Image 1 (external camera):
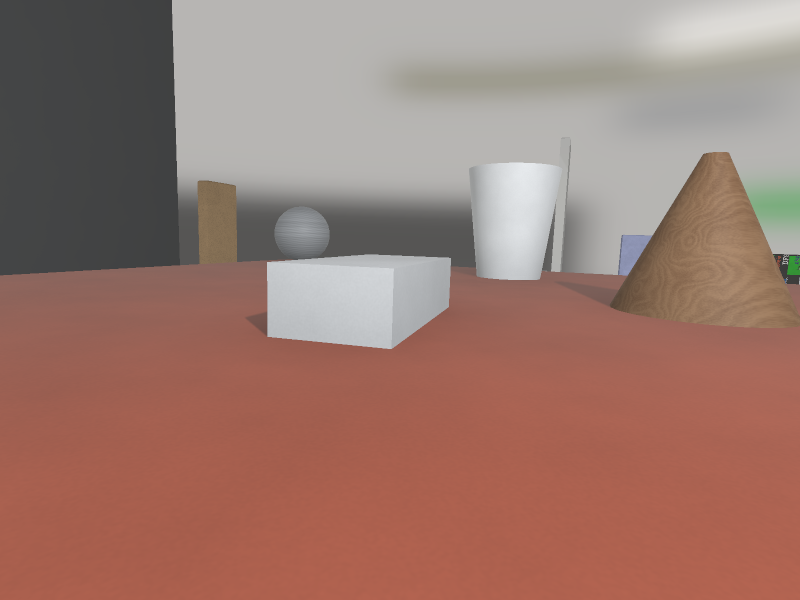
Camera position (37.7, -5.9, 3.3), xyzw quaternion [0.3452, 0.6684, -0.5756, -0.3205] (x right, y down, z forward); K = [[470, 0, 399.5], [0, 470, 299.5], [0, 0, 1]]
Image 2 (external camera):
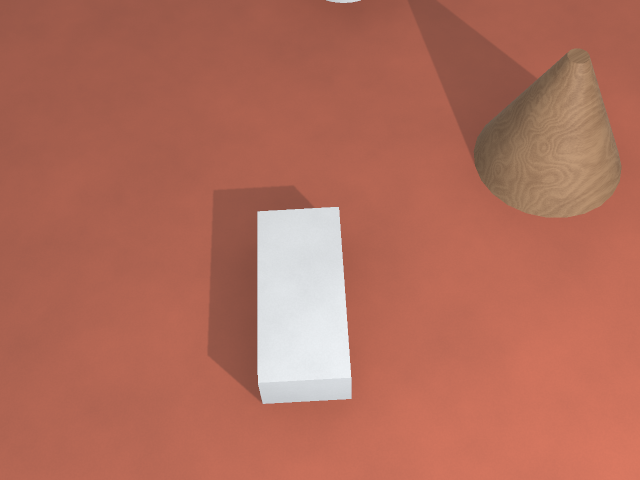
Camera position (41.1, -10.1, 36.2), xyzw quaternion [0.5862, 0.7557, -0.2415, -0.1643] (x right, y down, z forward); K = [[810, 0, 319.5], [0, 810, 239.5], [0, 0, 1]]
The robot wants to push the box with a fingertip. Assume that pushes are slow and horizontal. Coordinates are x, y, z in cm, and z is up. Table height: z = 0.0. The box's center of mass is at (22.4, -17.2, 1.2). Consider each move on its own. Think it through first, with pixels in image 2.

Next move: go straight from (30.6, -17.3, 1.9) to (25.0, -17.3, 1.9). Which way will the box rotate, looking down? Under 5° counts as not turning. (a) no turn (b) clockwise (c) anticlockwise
Center of mass: (302, 301)
Path: (247, 452) to (286, 339)
The line of the push goes through the center of mass.
That leaves almost no lever to turn it.
Answer: a

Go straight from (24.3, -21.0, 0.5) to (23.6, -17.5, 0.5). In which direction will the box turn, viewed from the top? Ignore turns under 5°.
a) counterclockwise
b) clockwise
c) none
Center of mass: (302, 301)
Path: (220, 324) to (291, 327)
Looking along the push, its line passes 1.1 cm right of the center of mass.
Pushing on the right turns it counterclockwise.
Answer: a

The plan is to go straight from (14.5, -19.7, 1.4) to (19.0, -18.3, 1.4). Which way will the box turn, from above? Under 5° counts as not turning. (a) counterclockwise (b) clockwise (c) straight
Center of mass: (302, 301)
Path: (297, 168) to (299, 240)
The line of the push goes through the center of mass.
That leaves almost no lever to turn it.
Answer: c
